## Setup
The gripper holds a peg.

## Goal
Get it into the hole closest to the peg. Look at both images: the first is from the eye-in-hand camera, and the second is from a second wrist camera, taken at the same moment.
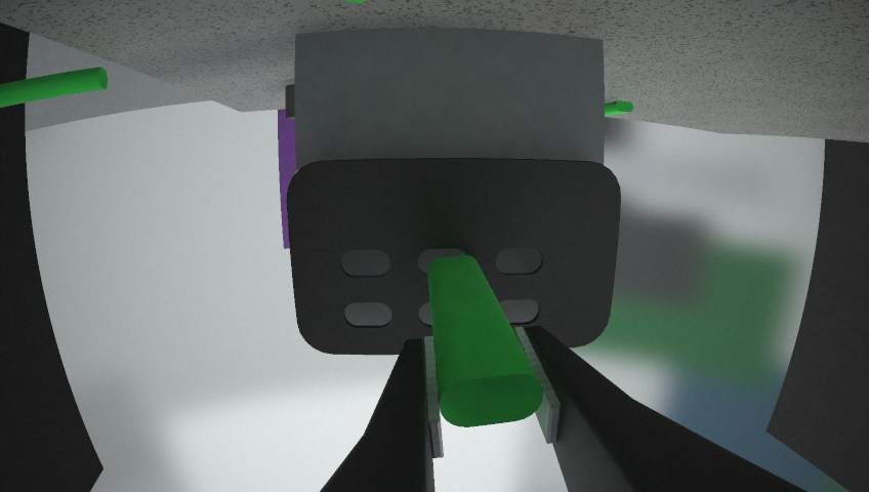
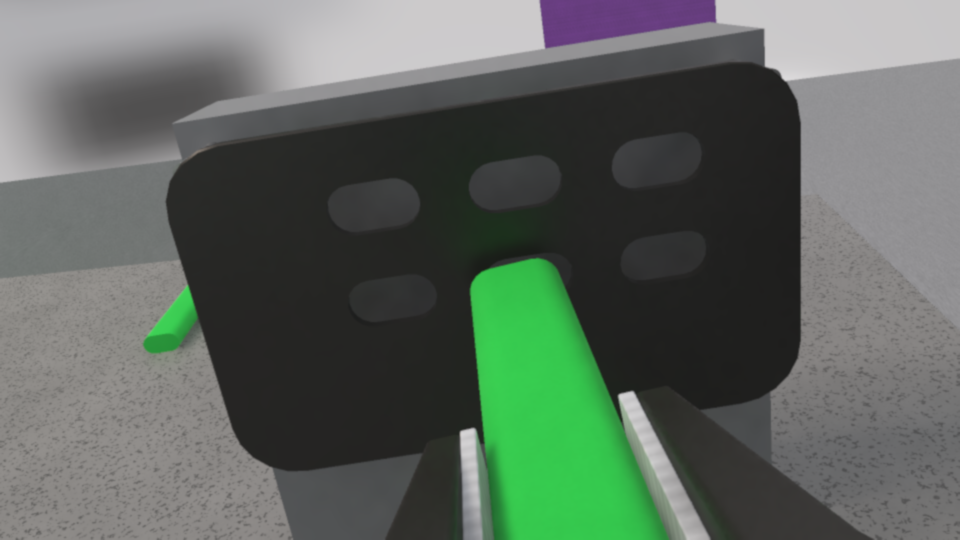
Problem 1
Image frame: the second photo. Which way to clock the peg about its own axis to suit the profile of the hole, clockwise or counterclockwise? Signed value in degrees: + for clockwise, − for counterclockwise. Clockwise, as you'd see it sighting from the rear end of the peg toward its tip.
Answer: 4.8

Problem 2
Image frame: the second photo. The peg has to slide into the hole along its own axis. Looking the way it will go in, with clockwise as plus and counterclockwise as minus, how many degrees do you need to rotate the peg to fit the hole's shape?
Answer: +4.8°

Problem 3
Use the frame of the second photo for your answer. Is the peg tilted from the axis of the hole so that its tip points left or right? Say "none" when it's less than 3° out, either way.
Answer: none

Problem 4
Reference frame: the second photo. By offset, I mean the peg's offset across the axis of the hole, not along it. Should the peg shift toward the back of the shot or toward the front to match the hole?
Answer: Toward the back

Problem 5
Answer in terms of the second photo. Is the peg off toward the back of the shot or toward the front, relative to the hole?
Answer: Toward the front
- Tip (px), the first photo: x=453, y=269
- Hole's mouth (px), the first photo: x=443, y=262
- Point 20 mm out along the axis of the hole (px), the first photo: x=446, y=277
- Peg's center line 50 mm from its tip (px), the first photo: x=467, y=319
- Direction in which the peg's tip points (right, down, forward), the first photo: [-0.03, -0.23, 0.97]
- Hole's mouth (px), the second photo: x=528, y=279
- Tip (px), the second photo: x=515, y=286
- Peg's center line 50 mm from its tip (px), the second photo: x=545, y=406
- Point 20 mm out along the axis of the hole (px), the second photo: x=539, y=315
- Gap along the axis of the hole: 6.3 mm
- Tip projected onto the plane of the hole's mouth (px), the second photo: x=512, y=276
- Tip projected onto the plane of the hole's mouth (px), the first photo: x=451, y=265

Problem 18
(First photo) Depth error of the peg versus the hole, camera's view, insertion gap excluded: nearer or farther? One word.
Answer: farther

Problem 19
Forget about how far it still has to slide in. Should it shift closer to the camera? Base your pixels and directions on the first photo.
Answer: Yes
